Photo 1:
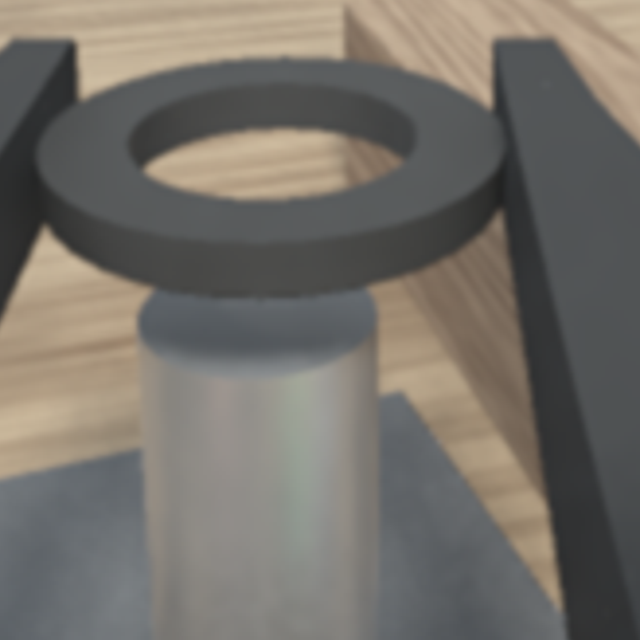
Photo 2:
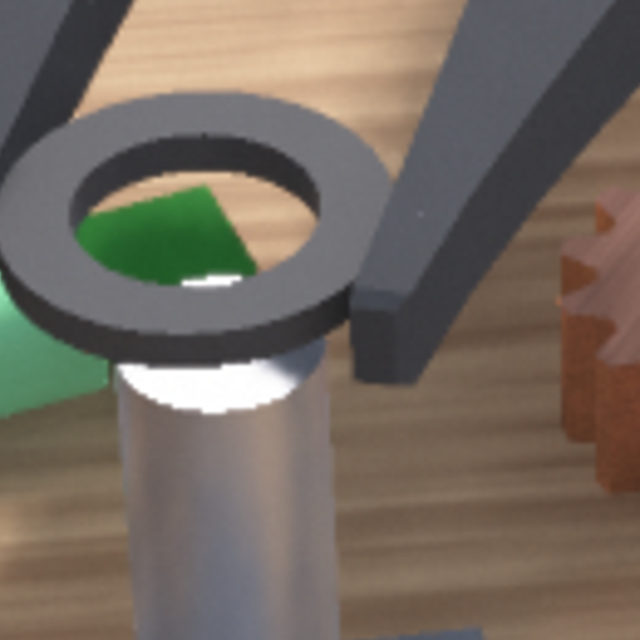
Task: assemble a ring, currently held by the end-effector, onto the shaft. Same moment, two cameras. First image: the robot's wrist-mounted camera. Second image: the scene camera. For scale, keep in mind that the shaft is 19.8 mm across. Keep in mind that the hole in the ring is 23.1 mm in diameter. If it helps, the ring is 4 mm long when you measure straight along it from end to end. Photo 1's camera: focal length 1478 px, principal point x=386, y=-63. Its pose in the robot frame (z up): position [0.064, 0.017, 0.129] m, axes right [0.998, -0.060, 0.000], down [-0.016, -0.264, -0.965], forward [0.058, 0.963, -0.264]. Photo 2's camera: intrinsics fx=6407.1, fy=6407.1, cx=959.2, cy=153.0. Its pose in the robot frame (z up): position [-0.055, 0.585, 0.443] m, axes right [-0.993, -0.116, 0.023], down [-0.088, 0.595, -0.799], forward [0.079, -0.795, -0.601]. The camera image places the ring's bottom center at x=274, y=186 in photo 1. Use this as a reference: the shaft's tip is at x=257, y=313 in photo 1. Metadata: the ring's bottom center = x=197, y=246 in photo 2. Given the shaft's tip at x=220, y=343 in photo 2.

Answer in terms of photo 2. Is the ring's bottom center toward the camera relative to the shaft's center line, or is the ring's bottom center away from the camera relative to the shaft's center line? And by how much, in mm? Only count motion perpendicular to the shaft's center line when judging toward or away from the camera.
away, 0.4 mm
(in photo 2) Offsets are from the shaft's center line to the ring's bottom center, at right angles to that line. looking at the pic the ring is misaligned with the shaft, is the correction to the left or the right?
to the right
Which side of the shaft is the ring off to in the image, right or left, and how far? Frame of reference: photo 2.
Left, 1.6 mm
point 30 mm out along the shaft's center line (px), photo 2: x=204, y=85
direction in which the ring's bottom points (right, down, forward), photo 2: [-0.02, 0.80, 0.60]
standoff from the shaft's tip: 11.2 mm
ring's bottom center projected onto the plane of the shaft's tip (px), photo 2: x=203, y=341
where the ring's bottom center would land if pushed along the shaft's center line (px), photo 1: x=277, y=312
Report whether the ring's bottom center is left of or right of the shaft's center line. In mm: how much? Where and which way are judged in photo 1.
right, 1.6 mm
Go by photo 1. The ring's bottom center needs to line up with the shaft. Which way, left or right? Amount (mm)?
left, 1.6 mm
